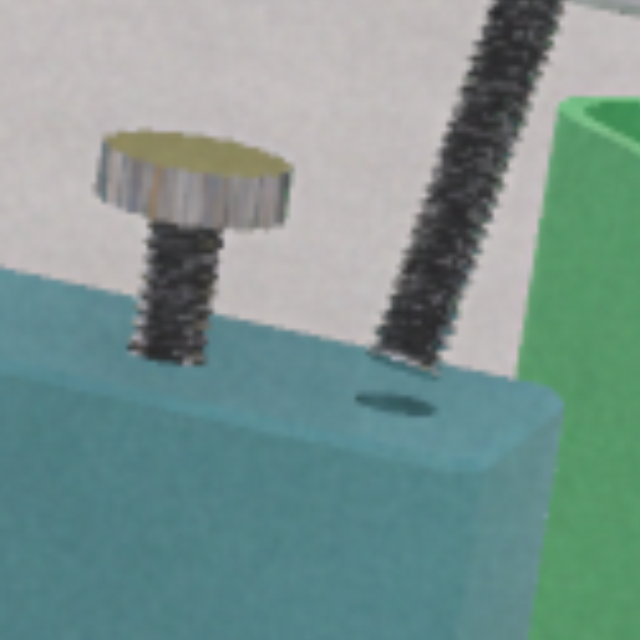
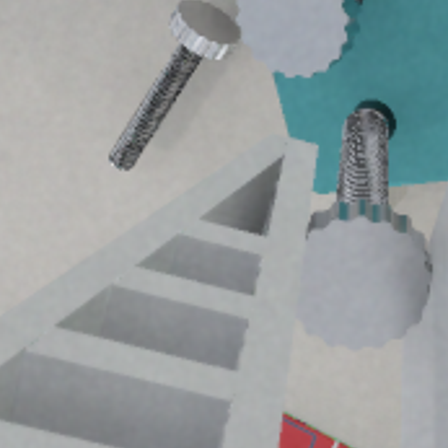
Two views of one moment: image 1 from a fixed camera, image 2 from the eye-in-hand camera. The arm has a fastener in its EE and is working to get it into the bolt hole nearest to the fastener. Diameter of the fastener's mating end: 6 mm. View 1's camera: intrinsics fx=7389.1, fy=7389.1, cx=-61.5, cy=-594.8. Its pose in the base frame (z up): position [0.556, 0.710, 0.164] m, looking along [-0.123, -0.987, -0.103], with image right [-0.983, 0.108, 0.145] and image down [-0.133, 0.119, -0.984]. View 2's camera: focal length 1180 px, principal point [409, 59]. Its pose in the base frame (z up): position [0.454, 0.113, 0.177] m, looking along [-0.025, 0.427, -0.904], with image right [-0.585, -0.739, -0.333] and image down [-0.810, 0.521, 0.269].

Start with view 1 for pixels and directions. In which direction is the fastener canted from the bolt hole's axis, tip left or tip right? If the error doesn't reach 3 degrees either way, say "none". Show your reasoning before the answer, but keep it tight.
Tip at [402, 367]
20 mm back along its center line: [491, 111]
If it were straight, that would be at [444, 101]
The difference has a component of 48.0 px right
At about 13.66 px/mm, that's 48.0 / 13.66 = 3.5 mm
Its back end leans asin(3.5 / 20) = 10° that way, so its tip points left
=> Left
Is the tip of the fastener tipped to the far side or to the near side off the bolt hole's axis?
Near side
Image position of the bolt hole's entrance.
[397, 404]
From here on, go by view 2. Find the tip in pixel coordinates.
[365, 128]
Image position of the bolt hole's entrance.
[373, 122]
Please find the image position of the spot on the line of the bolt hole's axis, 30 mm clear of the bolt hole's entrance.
[273, 209]
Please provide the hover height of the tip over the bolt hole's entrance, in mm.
2.8 mm
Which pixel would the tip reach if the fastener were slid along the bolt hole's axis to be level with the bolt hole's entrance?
[373, 121]
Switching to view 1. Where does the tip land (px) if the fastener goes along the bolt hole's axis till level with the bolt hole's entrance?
[396, 404]
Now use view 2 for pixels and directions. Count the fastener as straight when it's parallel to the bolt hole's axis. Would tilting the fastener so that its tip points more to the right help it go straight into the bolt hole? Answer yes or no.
yes
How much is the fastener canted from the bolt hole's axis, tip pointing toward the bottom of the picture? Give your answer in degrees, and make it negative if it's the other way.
-1
